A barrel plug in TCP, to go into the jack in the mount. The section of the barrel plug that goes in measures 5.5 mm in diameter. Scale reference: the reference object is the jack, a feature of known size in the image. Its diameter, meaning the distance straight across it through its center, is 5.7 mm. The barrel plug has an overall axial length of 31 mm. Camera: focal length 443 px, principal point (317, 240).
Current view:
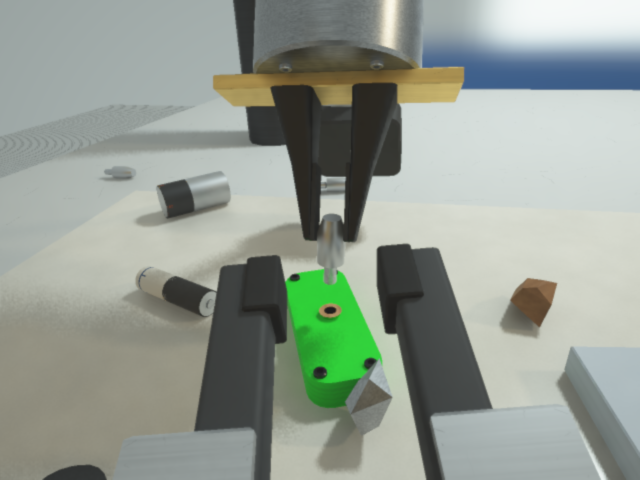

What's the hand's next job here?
Tilt the barrel plug's tail end 4° to the left, pivoting on its tip. Shift the barrel plug 1.2 mm away from the viewer. Then slide it straight in.
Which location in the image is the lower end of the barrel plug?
(329, 282)
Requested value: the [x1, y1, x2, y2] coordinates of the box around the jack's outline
[324, 306, 336, 314]
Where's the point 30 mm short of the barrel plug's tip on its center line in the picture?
(332, 220)
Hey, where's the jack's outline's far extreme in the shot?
(330, 306)
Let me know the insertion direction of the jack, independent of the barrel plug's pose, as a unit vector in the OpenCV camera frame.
[0.05, 0.88, 0.47]
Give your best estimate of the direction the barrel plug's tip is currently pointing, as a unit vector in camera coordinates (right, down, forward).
[-0.02, 0.88, 0.48]
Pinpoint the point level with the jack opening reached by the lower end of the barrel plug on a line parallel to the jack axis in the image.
(331, 311)
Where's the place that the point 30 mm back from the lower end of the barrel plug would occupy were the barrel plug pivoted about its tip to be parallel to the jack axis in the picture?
(326, 220)
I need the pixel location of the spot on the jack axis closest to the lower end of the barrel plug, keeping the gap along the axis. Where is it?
(328, 281)
